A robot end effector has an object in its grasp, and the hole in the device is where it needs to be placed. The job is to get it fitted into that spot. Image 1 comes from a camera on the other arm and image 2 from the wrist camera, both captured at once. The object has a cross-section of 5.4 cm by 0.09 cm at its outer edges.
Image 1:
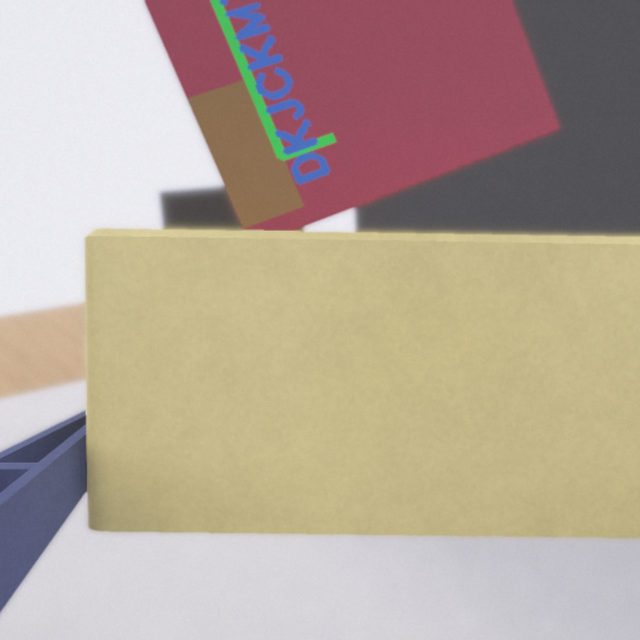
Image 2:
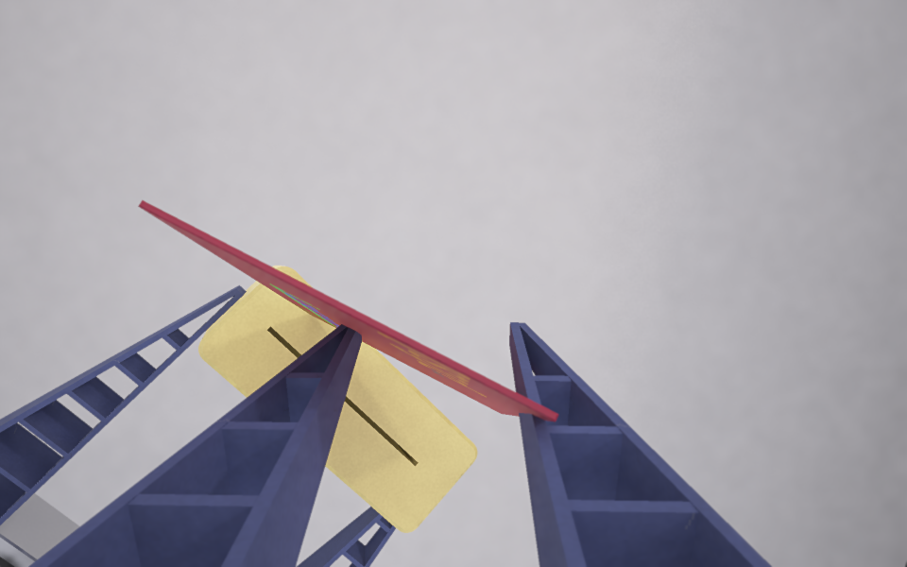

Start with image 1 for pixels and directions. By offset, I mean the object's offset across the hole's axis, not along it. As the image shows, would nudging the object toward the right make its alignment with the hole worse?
Yes
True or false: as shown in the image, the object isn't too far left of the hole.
True
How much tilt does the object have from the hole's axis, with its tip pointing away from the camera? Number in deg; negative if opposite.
2.8
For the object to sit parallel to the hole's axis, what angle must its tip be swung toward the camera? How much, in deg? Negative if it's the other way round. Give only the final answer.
2.8
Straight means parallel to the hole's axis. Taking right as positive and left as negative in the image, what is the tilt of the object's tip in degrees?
23.3°
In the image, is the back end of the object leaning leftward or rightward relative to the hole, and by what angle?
Leftward, 23.3°
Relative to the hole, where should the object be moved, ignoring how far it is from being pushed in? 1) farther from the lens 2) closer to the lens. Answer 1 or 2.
2
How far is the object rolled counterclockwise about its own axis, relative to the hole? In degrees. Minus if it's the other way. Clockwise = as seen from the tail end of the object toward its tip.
15.9
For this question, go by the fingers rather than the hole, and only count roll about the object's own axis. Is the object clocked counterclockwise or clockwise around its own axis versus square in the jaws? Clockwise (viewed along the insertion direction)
Clockwise
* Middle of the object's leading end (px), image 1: (413, 185)
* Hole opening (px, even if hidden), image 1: (396, 244)
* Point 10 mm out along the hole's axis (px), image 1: (397, 169)
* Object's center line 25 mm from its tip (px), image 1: (351, 31)
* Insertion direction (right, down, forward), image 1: [-0.01, 1.00, 0.06]
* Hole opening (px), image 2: (346, 399)
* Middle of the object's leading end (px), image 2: (405, 362)
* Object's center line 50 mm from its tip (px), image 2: (380, 340)
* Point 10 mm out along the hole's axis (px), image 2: (352, 408)
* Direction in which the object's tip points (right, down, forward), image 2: [0.01, 0.20, 0.98]
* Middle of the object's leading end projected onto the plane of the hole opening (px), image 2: (395, 355)
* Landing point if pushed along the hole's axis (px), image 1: (412, 254)
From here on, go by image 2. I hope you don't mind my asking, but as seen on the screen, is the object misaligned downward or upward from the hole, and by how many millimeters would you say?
Upward, 10.8 mm
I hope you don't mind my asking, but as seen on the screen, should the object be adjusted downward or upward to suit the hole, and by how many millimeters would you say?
Downward, 10.8 mm
